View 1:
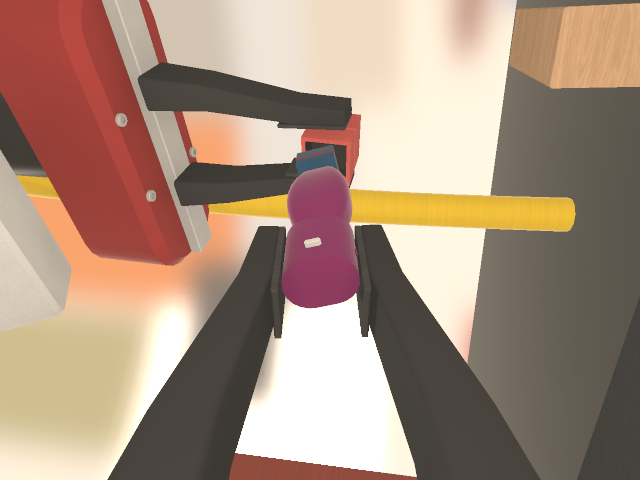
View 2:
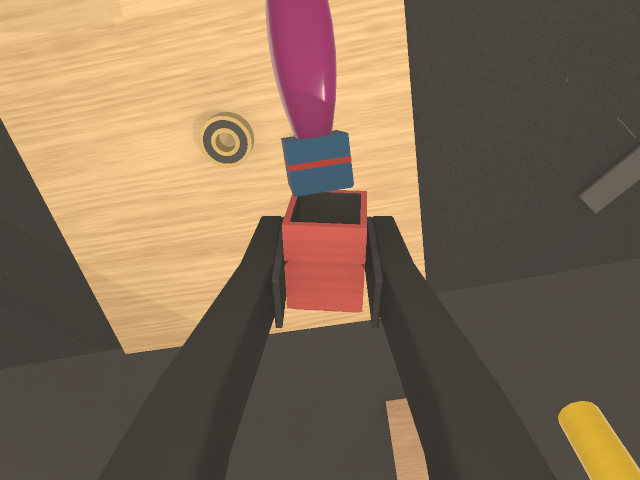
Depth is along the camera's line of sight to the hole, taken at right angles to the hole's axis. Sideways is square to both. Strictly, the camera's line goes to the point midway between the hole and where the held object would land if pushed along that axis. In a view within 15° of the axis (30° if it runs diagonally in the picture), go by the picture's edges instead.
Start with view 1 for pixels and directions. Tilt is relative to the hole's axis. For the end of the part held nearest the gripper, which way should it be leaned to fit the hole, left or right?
left
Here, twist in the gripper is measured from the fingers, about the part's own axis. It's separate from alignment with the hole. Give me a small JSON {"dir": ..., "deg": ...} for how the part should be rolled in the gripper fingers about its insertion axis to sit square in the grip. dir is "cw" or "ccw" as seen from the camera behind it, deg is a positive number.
{"dir": "cw", "deg": 14}
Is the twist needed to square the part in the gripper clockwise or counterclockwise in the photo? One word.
clockwise
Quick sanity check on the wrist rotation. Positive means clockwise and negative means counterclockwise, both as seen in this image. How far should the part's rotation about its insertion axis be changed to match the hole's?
15°
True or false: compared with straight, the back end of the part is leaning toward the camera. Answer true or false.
true
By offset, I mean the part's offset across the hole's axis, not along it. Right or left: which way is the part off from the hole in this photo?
It's off to the left.
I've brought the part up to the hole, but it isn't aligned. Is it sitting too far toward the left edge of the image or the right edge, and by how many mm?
The left edge, 1.7 mm
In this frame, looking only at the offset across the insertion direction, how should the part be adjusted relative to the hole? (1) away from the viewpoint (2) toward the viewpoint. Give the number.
1
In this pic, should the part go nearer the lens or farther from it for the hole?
Farther
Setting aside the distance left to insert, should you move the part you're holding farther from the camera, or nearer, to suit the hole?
Farther
